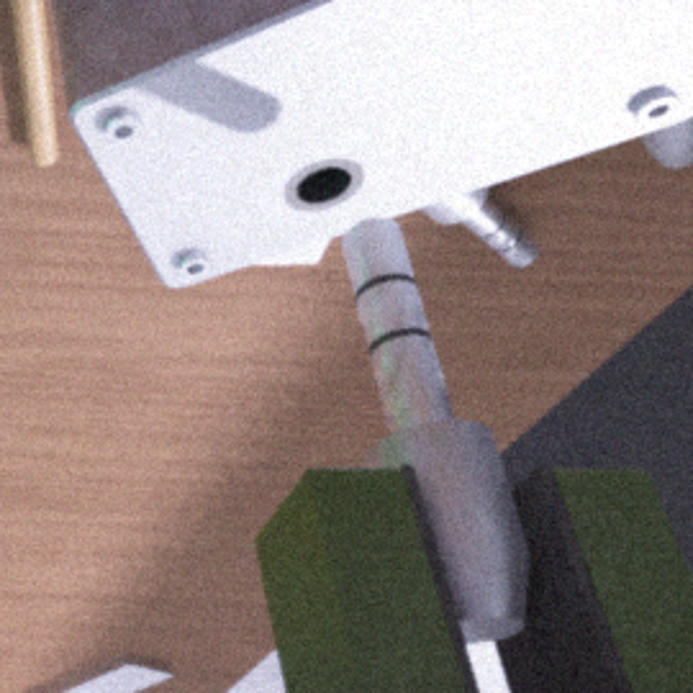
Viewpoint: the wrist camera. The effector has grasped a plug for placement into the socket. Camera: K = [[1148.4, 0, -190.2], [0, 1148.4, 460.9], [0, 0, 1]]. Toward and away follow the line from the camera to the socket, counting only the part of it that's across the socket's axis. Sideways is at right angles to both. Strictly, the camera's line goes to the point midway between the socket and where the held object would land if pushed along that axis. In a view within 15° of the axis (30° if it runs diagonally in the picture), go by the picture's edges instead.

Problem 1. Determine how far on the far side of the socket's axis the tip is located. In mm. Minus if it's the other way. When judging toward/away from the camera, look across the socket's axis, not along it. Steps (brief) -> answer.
Tip at (368, 229), socket at (323, 185)
Gap along the axis ≈ 11.8 mm
Pushed straight in, it lands at (346, 157)
Its miss has a component of 18.7 px closer to the camera
Scale that way ≈ 5.13 px/mm
Offset = 18.7 / 5.13 = 3.6 mm
Answer: -3.6

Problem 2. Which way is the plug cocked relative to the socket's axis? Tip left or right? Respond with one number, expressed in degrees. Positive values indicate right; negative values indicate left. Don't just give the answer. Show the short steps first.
Tip at (368, 229)
50 mm back along its center line: (476, 625)
If it were straight, that would be at (489, 618)
The difference has a component of 14.9 px left
At about 11.55 px/mm, that's 14.9 / 11.55 = 1.3 mm
Its tail end leans asin(1.3 / 50) = 1° that way, so its tip points right
Answer: 1
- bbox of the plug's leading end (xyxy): [348, 217, 388, 241]
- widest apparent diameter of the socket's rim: 58 px
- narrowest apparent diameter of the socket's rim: 33 px
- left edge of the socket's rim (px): (296, 194)
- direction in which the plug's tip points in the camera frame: [0.02, -0.88, 0.47]
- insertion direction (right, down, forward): [0.01, -0.86, 0.51]
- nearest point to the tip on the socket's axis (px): (344, 256)
